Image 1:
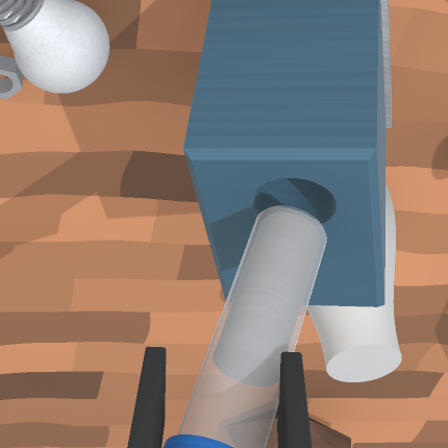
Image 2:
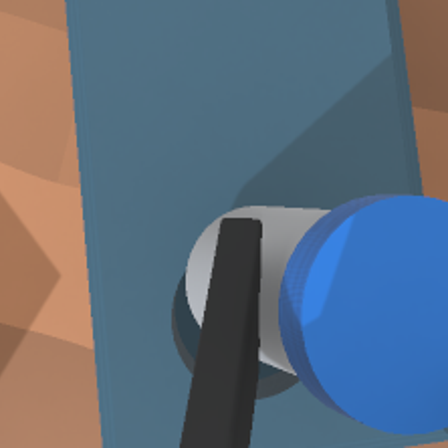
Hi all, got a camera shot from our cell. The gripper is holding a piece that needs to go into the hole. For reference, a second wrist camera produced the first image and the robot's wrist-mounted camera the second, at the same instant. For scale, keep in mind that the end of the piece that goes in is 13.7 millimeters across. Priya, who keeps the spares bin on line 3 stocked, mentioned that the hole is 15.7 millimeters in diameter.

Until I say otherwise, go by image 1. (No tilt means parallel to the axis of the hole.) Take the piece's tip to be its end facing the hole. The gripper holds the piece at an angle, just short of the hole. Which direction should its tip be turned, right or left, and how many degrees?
Left, 11 degrees
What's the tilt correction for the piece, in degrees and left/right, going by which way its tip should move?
11° left
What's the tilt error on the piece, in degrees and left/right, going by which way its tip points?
11° right
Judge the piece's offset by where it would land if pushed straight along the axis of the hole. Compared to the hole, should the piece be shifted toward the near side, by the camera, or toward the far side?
Toward the near side, 3.6 mm.
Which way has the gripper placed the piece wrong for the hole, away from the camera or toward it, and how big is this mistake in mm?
Away from the camera, 3.6 mm.
